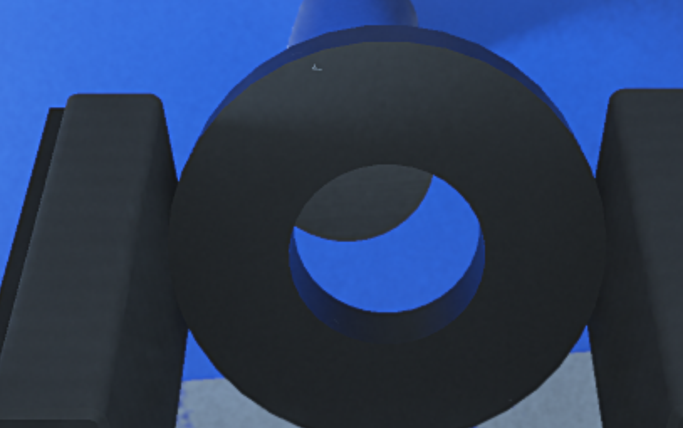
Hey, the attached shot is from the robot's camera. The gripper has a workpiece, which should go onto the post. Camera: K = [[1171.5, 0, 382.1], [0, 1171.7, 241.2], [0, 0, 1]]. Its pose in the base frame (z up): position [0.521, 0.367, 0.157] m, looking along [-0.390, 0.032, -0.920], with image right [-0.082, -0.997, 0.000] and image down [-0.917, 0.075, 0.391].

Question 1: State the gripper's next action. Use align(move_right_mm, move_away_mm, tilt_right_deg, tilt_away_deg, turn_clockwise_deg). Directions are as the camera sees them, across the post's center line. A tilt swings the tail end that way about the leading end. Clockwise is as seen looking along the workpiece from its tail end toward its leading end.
align(-3.6, -5.6, 0, 0, 0)
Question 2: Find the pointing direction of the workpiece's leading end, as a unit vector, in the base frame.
[0.00, 0.00, -1.00]
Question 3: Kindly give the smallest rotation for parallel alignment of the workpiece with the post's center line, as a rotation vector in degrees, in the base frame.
[0, 0, 0]
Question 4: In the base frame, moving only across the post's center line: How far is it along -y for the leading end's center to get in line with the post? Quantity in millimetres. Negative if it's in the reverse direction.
-3
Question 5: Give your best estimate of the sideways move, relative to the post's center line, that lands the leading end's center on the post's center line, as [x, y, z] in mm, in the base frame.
[6.0, 2.9, 0.0]
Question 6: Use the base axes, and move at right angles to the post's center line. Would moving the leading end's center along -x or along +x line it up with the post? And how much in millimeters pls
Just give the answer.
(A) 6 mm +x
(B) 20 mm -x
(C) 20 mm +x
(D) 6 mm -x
A
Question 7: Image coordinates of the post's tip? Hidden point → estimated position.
[345, 159]
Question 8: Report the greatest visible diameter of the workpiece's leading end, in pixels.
413 px
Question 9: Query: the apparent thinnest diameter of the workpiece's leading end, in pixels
381 px
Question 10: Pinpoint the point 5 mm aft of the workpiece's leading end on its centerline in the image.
[387, 253]
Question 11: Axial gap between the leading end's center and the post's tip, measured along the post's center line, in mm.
1 mm
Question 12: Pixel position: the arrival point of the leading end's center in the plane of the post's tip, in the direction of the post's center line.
[386, 224]
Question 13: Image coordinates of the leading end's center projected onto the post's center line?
[345, 163]
